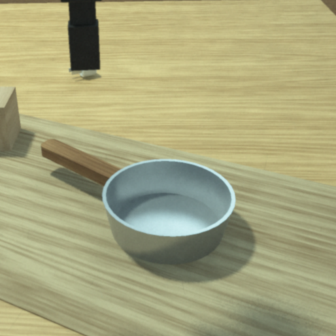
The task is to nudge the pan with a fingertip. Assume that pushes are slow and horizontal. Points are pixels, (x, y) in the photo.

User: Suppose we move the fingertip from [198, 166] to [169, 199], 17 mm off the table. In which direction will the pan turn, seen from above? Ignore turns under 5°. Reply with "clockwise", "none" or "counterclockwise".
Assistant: none
